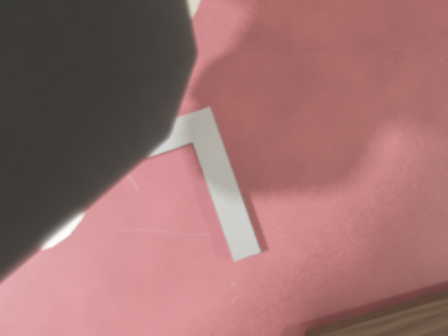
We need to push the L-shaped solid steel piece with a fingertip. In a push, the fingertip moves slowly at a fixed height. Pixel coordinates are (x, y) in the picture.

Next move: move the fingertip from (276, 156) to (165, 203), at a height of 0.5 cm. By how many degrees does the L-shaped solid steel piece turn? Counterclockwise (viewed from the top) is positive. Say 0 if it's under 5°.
-50

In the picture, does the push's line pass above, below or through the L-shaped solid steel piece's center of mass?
Below it

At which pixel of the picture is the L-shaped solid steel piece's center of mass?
(199, 169)

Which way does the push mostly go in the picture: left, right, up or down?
left
